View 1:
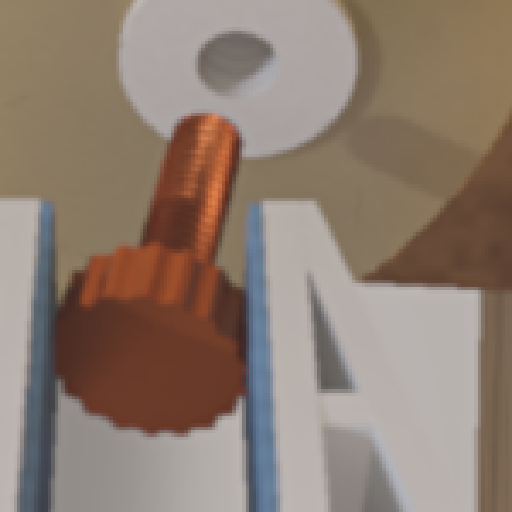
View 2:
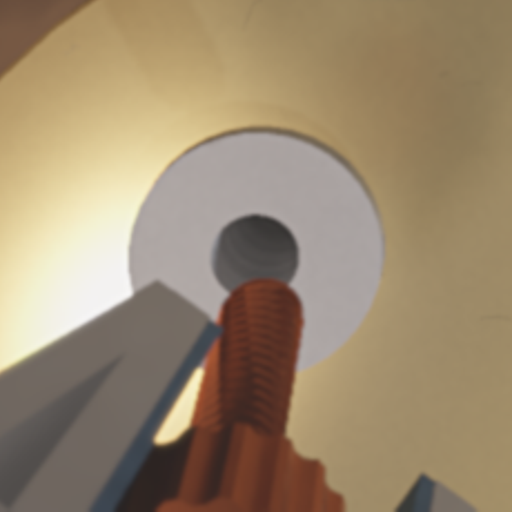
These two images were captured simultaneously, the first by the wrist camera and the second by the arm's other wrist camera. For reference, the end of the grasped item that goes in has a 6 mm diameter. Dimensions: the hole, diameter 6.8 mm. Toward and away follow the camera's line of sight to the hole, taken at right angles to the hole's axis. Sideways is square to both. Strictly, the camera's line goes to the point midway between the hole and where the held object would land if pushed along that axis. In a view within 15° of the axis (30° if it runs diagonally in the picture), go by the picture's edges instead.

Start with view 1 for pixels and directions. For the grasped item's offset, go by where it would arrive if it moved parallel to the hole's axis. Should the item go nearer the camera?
Yes
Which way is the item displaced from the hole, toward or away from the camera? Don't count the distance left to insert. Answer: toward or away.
away
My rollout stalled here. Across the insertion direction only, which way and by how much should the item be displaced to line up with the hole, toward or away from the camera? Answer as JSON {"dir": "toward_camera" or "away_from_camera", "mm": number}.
{"dir": "toward_camera", "mm": 1.4}
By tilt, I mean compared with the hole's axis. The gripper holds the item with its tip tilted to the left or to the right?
The tip is tilted to the right.
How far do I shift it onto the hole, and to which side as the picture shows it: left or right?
1.9 mm to the right
